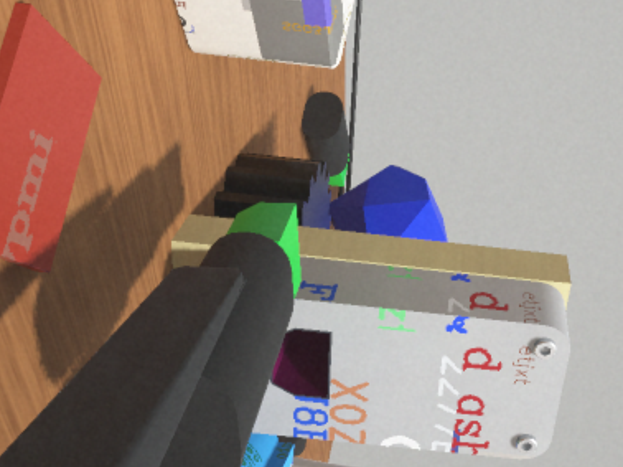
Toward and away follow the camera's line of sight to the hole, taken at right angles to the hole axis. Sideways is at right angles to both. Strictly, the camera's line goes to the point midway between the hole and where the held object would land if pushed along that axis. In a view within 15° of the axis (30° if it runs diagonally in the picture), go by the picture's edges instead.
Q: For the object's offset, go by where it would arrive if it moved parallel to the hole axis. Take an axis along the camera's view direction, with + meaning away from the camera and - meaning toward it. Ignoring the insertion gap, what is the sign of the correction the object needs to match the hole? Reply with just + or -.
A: +

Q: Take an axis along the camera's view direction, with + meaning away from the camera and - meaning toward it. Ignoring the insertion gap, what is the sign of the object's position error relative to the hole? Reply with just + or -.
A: -

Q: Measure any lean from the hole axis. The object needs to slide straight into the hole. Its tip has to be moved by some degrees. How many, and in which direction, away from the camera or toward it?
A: 2 degrees, toward the camera.

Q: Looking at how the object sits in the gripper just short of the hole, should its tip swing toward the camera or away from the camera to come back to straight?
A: Its tip should swing 2° toward the camera.

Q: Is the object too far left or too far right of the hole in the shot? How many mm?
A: Left, 14.8 mm

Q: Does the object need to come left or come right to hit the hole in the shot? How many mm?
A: Right, 14.8 mm

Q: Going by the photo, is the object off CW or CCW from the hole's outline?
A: It's off 5° CCW.

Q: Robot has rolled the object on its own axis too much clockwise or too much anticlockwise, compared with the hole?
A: anticlockwise

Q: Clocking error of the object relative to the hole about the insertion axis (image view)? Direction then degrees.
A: CCW 5 deg
